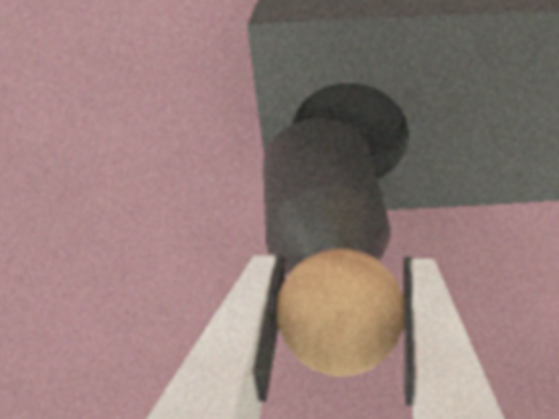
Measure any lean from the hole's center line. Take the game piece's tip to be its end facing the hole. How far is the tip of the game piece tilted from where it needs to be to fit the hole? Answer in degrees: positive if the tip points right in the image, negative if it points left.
-8.4°
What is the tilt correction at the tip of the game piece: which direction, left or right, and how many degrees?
Right, 8.4°
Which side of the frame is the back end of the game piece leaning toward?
Right
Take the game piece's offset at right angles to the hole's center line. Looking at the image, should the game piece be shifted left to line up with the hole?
No
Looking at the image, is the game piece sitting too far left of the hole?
Yes
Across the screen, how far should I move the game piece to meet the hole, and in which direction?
7.4 mm to the right
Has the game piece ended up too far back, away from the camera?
Yes
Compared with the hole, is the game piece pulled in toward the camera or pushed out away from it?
Pushed out
